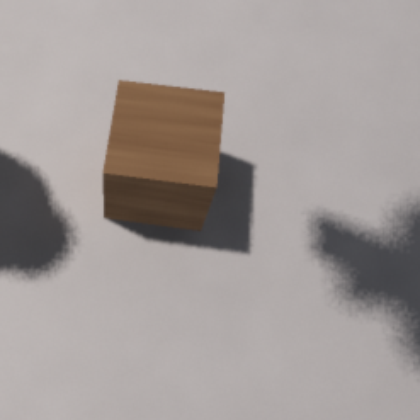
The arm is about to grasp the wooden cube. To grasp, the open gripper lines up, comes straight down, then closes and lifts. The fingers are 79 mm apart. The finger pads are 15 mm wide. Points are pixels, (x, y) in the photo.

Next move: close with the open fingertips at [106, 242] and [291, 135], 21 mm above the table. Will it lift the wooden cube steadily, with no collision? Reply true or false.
false
